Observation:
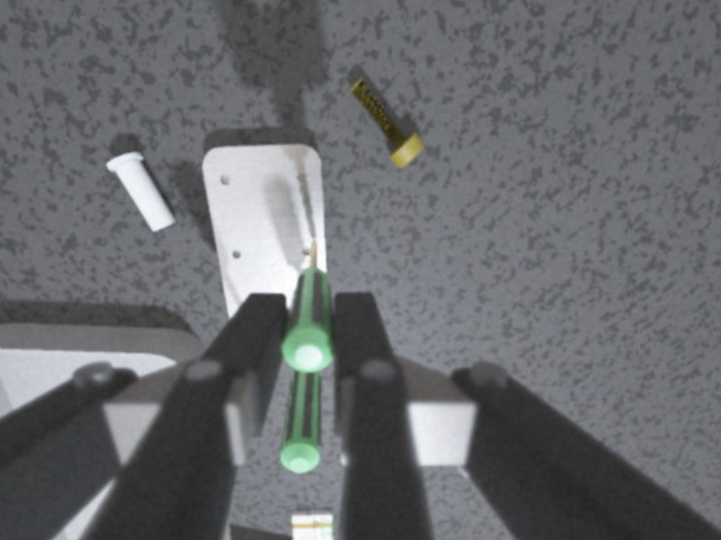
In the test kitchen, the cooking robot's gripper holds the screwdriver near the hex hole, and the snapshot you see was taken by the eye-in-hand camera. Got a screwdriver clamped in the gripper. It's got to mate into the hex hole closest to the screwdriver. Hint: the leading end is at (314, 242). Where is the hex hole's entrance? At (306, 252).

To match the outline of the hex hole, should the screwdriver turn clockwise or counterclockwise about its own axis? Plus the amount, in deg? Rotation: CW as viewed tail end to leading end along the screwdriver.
Can't tell exactly from this view: probably between 34 deg clockwise and 9 deg counterclockwise. I'd look again from closer, or from another side.

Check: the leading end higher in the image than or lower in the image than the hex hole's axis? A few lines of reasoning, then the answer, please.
Leading end at (314, 242), hex hole at (306, 252)
Gap along the axis ≈ 3.7 mm
Pushed straight in, it lands at (314, 241)
Its miss has a component of 10.8 px up in the image
Scale that way ≈ 1.97 px/mm
Offset = 10.8 / 1.97 = 5.5 mm
Answer: Higher

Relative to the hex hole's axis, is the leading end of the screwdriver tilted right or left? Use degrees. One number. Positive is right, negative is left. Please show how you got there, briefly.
Leading end at (314, 242)
50 mm back along its center line: (312, 274)
If it were straight, that would be at (311, 273)
The difference has a component of 1.6 px right
At about 2.85 px/mm, that's 1.6 / 2.85 = 0.6 mm
Its tail end leans asin(0.6 / 50) = 1° that way, so its leading end points left
Answer: -1
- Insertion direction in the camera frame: [-0.03, -0.41, 0.91]
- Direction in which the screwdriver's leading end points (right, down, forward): [-0.04, -0.41, 0.91]
